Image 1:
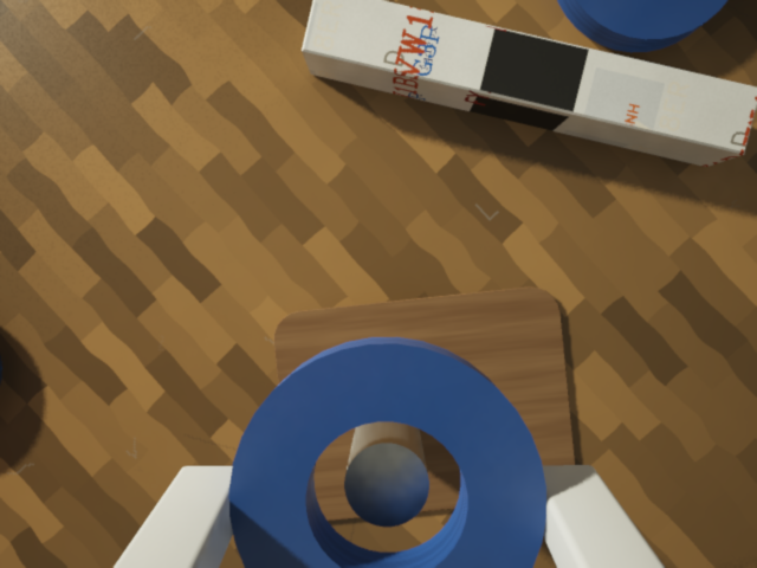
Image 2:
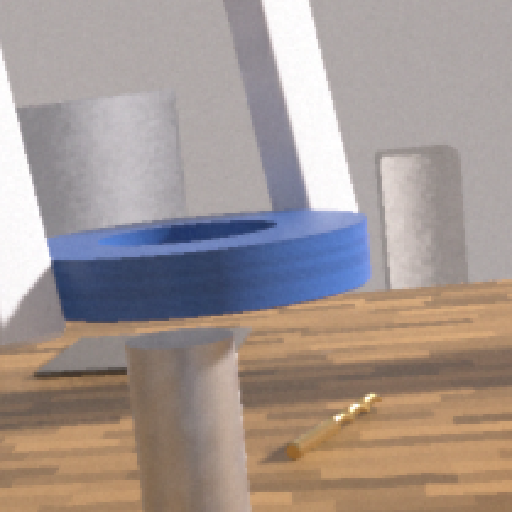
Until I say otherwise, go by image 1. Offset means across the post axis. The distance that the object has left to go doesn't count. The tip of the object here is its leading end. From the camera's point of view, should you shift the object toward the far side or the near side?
The far side

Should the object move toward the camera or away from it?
away

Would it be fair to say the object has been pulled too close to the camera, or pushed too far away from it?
pulled
